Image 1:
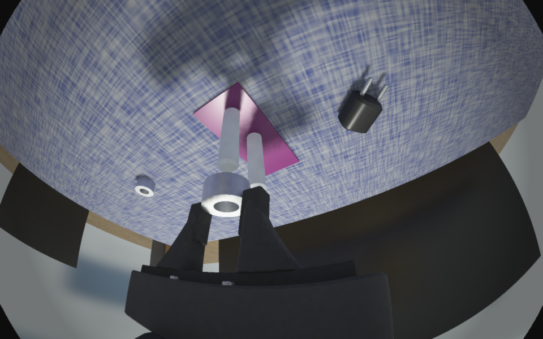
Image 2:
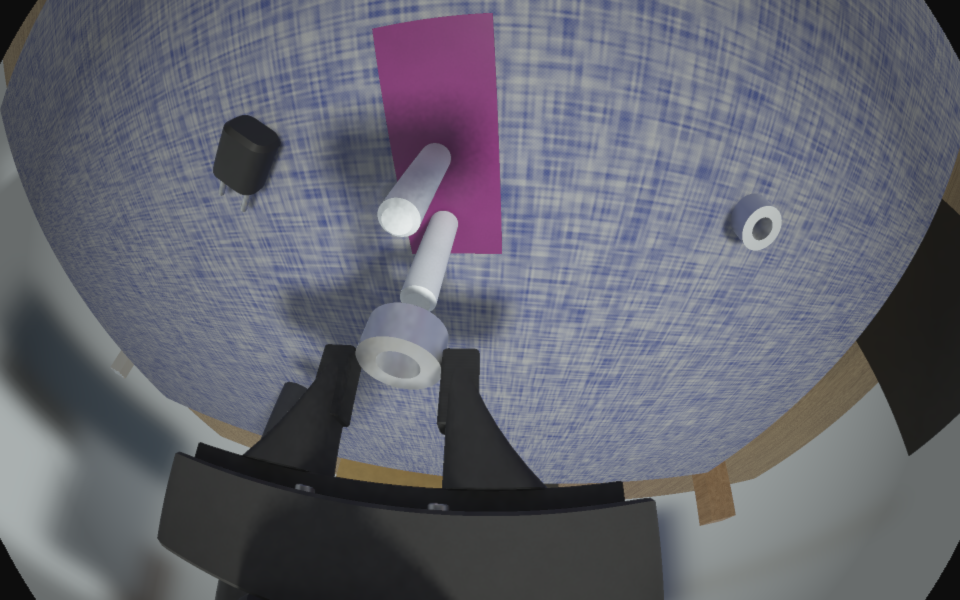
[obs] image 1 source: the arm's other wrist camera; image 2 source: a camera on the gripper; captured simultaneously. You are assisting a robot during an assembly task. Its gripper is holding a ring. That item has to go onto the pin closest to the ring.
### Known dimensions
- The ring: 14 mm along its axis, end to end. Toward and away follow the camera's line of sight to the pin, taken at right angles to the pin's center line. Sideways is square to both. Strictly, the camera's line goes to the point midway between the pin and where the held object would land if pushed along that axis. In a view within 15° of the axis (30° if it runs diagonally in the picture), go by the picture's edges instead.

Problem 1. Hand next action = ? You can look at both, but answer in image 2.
It's lined up and straight, so slide it straight on.
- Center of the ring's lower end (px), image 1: (226, 185)
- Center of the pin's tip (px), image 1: (227, 167)
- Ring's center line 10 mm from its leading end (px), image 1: (226, 200)
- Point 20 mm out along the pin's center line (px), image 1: (226, 194)
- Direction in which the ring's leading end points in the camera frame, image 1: [-0.10, -0.80, 0.60]
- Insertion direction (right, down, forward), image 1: [-0.10, -0.79, 0.60]
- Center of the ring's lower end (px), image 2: (408, 331)
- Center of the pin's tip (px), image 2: (416, 303)
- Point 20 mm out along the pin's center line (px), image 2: (403, 345)
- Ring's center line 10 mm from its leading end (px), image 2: (400, 354)
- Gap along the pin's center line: 14 mm
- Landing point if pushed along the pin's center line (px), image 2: (416, 304)
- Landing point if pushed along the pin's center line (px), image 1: (227, 167)
